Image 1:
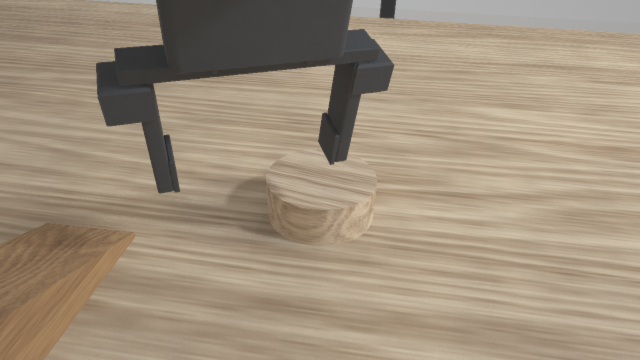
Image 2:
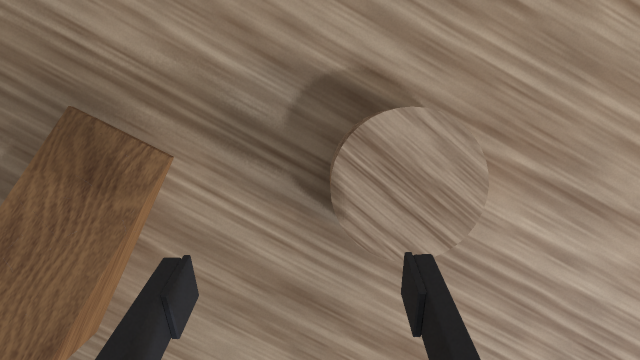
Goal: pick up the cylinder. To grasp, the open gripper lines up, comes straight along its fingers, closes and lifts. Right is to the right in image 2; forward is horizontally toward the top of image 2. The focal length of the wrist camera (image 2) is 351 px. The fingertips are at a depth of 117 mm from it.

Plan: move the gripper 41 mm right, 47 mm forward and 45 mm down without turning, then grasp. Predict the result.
It's held firmly, and lifts cleanly.

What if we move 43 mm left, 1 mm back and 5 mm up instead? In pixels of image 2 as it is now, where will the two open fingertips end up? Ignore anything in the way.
(58, 284) and (270, 282)

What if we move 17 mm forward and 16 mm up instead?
(170, 244) and (417, 241)

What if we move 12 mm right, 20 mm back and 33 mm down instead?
(252, 286) and (411, 284)

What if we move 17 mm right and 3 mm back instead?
(247, 284) and (453, 281)

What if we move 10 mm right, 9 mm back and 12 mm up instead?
(216, 321) and (443, 319)
